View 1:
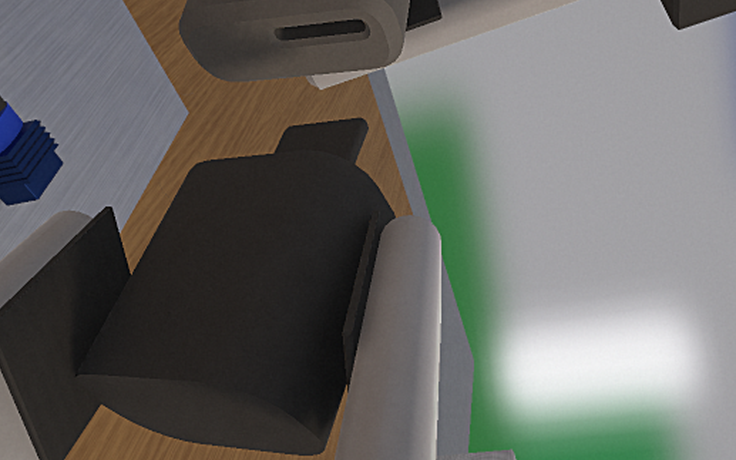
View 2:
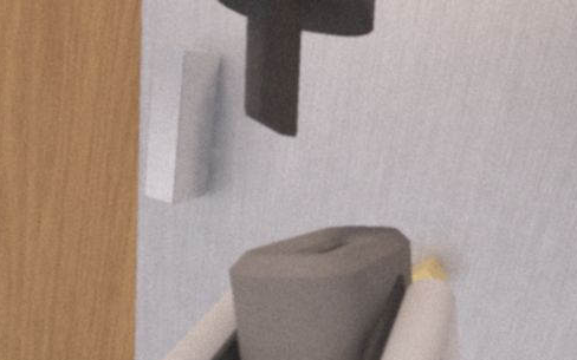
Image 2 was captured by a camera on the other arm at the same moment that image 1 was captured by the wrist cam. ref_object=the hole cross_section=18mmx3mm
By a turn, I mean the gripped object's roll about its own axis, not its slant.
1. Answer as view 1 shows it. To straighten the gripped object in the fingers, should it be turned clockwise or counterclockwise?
Clockwise
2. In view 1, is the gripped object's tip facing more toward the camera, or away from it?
Away
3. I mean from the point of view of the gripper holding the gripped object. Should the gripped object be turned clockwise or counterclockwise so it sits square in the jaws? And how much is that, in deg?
Clockwise, 20°
